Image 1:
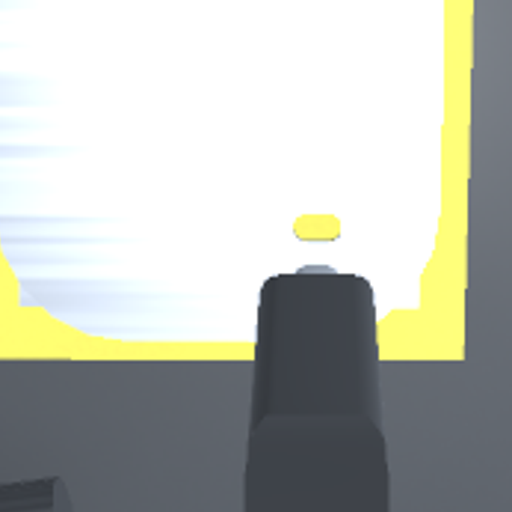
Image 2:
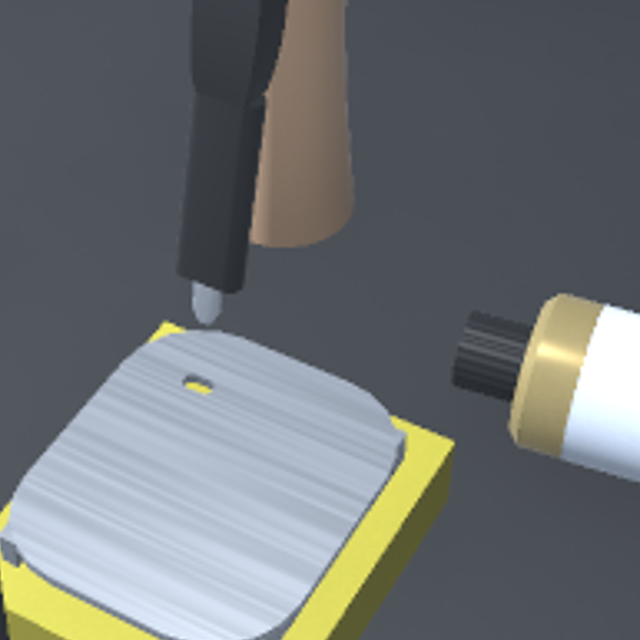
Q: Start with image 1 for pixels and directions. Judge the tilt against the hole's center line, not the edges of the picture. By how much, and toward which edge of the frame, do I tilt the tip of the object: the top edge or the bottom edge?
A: 14° toward the bottom edge
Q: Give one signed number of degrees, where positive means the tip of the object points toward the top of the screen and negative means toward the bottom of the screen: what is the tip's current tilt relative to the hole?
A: 14
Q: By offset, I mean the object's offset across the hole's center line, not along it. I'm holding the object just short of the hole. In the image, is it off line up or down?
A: down
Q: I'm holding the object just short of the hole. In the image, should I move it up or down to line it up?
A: up
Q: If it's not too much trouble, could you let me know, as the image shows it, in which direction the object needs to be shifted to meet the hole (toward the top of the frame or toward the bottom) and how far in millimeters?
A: Toward the top of the frame, 2.7 mm
